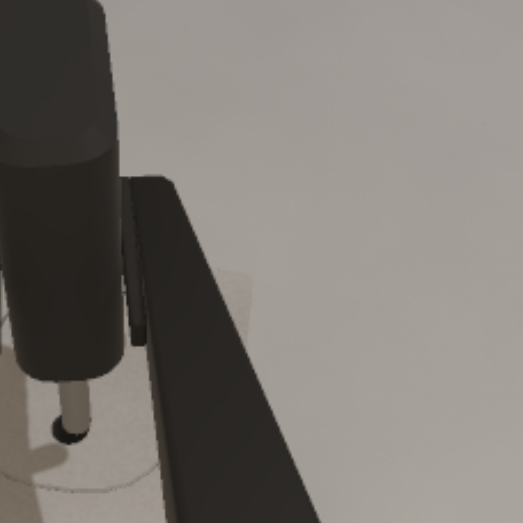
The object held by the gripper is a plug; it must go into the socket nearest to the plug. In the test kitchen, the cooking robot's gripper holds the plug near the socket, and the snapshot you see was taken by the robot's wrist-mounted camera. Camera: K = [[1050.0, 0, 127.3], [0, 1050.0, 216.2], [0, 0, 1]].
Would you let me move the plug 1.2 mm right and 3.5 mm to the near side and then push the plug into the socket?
No. That move goes the wrong way. Tilt the plug's back end 2.3° to the far side, pivoting on its lower end. Twist it 14.0° clockwise, as seen from its back end. Move the plug 1.2 mm right and 3.5 mm to the far side. Then slide it straight in.
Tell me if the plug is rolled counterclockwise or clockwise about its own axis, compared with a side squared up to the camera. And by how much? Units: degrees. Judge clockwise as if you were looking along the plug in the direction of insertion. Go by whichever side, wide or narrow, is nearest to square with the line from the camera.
Clockwise, 1.4°
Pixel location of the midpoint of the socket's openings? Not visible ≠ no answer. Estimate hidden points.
[81, 380]
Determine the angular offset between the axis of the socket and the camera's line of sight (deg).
37.2°
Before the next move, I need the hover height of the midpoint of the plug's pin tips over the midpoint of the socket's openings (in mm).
6.9 mm
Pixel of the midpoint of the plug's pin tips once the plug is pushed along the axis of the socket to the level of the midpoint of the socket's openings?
[75, 398]
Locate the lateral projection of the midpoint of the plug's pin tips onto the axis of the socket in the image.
[80, 354]
